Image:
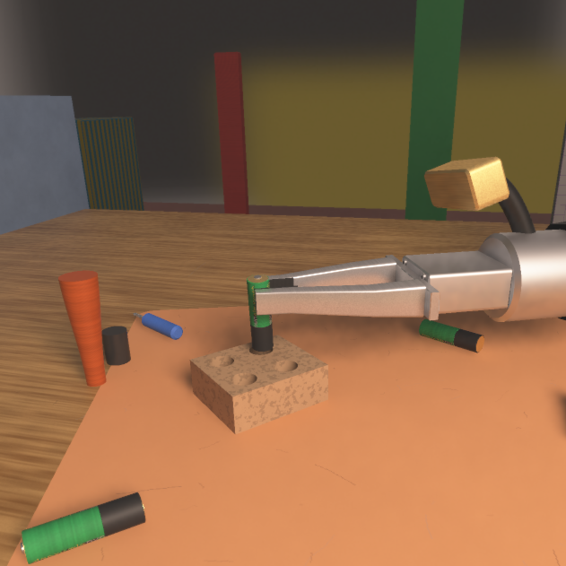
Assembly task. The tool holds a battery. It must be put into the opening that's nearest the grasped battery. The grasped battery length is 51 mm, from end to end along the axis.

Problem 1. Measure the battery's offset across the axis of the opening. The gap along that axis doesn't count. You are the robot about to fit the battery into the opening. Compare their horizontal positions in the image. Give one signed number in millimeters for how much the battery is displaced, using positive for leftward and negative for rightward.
-1 mm
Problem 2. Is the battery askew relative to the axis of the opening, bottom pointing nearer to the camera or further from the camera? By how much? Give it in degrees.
6 degrees further
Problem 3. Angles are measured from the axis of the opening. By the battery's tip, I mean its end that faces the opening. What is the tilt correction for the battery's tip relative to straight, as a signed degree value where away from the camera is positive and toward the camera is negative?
-6°
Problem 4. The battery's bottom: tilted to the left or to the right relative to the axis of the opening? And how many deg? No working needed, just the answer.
1 degree right
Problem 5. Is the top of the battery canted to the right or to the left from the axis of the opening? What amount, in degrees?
1 degree left
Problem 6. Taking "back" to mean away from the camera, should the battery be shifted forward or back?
back
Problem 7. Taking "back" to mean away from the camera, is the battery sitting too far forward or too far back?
too far forward
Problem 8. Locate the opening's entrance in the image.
(261, 349)
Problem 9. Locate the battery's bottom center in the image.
(262, 346)
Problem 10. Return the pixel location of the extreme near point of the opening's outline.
(261, 354)
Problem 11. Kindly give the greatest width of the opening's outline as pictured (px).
24
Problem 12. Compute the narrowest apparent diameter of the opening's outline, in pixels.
10
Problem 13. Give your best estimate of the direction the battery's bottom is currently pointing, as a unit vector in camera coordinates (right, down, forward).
[0.03, 0.88, 0.47]
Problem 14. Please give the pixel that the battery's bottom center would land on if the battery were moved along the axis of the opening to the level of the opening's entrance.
(263, 351)
